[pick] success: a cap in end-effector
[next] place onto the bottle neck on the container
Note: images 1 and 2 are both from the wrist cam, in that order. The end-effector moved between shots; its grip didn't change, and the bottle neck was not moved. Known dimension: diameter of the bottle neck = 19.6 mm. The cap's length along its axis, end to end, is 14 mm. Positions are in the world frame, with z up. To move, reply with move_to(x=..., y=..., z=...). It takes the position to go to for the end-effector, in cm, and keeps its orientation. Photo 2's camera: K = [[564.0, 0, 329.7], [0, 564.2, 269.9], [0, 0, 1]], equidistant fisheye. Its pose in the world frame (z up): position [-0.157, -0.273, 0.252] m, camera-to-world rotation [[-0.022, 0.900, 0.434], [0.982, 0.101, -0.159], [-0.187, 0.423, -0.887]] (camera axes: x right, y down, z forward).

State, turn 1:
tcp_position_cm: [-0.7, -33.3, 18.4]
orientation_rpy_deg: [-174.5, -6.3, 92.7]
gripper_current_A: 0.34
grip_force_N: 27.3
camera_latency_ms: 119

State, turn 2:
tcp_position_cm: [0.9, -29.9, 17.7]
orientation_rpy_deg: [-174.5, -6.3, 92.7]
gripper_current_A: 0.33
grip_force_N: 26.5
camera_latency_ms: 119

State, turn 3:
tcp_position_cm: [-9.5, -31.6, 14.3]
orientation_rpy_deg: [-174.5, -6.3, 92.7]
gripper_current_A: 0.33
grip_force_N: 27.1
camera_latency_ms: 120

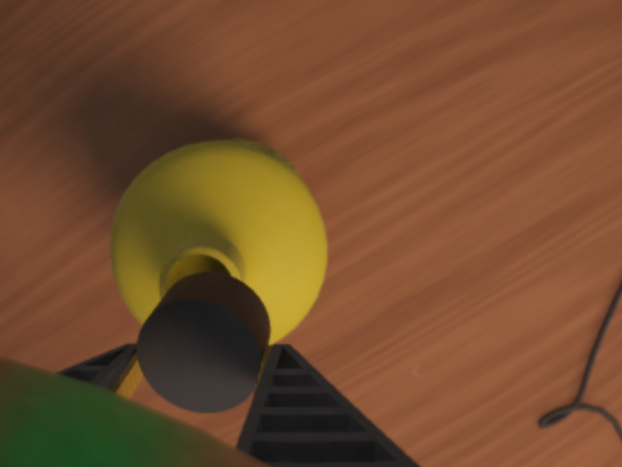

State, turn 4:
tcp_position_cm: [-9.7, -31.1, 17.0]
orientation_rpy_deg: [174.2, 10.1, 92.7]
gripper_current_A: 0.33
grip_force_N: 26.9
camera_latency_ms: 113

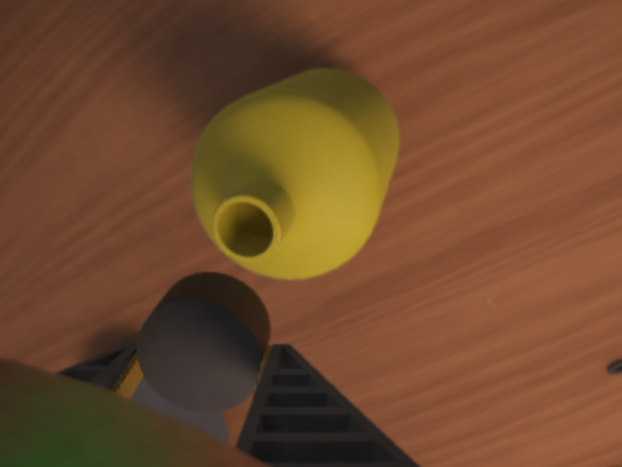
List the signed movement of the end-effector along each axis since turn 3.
[-0.2, 0.5, 2.7]

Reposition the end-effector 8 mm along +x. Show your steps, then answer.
Now at [-9.7, -31.1, 17.0]
Move by [0.8, 0.0, 0.0]
x: -9.7 + 0.8 = -8.9
y: -31.1 + 0.0 = -31.1
z: 17.0 + 0.0 = 17.0
Answer: move_to(x=-8.9, y=-31.1, z=17.0)
